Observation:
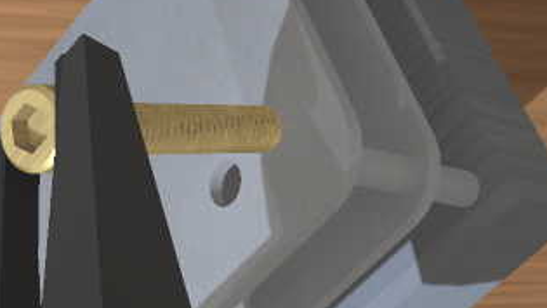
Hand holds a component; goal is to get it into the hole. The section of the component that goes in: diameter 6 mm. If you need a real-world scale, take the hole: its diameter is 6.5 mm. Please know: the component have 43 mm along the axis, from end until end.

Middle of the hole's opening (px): (225, 183)
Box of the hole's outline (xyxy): [209, 160, 240, 207]
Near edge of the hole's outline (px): (240, 187)
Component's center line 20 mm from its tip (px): (165, 128)
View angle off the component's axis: 34 degrees
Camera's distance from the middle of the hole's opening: 21.7 cm
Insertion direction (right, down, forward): [0.81, 0.18, 0.56]
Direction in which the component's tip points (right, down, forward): [0.65, 0.01, 0.76]
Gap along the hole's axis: 11 mm
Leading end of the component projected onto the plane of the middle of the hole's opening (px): (325, 143)
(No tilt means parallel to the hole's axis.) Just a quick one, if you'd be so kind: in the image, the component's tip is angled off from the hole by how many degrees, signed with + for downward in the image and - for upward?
-8°
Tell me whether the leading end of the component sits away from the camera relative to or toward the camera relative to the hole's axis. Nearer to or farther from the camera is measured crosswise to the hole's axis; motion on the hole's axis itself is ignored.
Toward
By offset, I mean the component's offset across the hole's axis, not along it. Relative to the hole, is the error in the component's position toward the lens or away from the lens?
Toward the lens
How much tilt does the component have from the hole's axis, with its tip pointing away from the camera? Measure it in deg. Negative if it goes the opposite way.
16
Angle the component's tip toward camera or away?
toward
